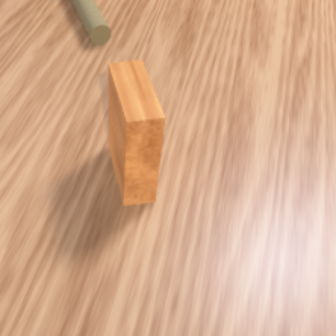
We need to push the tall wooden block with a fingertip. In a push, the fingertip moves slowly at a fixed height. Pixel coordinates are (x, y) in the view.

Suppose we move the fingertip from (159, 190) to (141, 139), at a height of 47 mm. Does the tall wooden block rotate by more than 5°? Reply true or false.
false
